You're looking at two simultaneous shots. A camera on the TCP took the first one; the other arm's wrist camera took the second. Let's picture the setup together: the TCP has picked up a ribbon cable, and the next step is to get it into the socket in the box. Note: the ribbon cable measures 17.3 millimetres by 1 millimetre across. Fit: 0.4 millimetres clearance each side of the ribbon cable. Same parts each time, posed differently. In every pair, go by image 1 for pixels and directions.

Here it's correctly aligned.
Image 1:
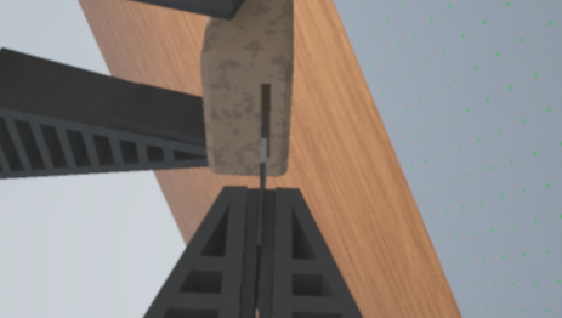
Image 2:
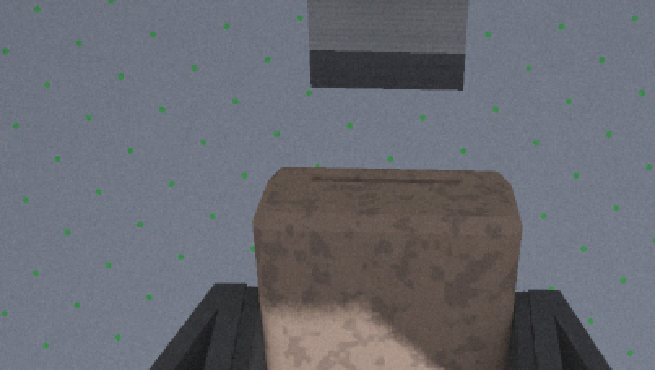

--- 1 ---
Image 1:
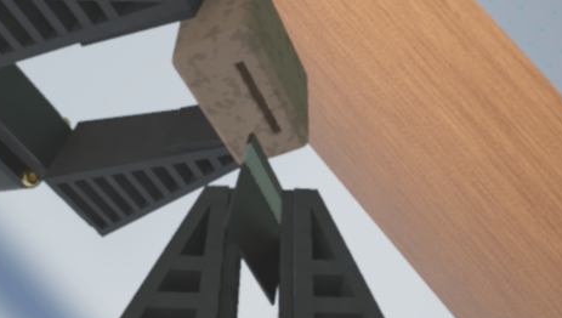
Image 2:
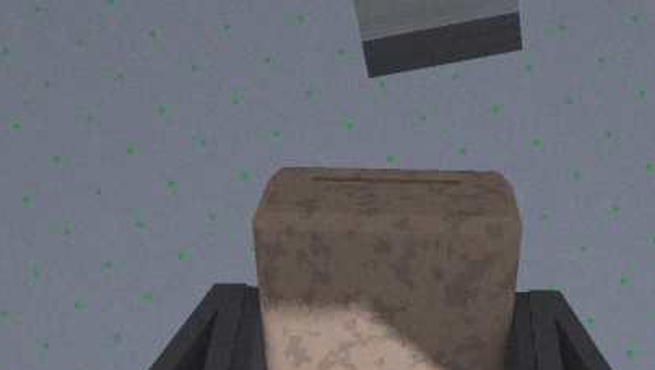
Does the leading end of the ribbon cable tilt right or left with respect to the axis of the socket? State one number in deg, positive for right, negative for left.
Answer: 5.8

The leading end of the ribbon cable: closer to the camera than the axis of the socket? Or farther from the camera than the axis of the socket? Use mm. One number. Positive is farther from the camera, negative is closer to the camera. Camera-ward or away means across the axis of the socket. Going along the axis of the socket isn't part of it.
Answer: 5.7

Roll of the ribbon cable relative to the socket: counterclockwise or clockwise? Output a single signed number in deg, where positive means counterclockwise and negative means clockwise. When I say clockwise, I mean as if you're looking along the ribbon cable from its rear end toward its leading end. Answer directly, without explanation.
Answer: 0.7

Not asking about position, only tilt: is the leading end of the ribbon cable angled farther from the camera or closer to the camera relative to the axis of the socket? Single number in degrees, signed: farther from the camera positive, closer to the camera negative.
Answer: 9.6
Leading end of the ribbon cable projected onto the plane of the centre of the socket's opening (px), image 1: (272, 124)

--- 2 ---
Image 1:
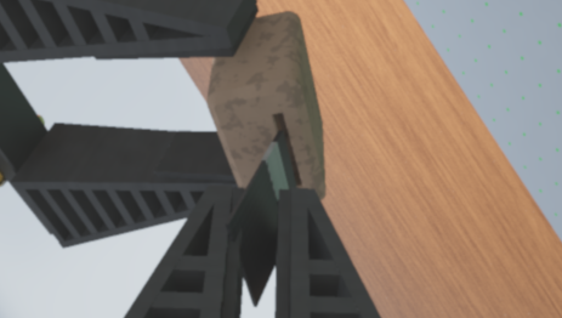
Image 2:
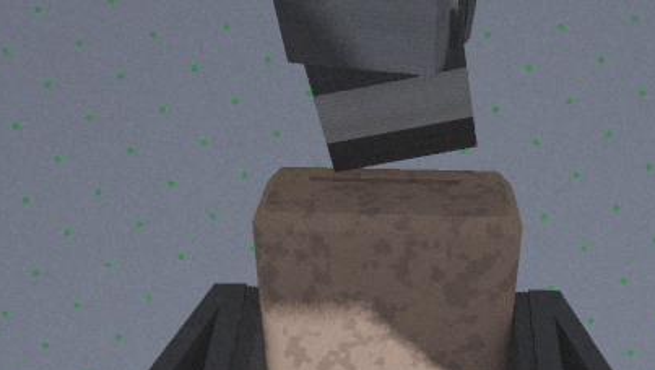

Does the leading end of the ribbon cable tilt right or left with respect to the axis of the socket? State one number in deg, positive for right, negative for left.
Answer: 15.9

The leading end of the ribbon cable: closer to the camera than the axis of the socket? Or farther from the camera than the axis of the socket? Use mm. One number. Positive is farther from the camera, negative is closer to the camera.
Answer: 2.2

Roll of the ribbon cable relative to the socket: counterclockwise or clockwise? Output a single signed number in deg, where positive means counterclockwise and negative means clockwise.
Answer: 1.6

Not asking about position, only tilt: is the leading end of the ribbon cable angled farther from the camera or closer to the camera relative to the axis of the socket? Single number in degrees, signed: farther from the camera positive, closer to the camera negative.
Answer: 8.5
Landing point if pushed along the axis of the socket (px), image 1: (290, 161)

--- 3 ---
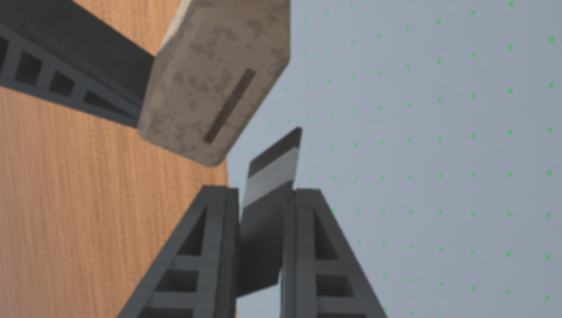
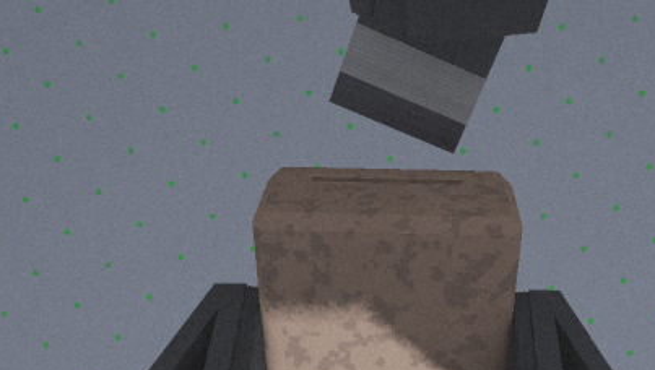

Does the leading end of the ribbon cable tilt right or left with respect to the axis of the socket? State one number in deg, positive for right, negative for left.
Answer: 5.6

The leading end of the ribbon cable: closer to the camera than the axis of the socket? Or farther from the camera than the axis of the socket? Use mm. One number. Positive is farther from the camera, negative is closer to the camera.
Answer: 4.5

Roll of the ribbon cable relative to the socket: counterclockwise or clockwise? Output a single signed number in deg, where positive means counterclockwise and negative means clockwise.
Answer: -2.3

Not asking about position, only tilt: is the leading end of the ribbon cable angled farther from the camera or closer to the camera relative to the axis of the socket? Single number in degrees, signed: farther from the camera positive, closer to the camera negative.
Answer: -20.5
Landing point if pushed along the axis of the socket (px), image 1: (275, 134)
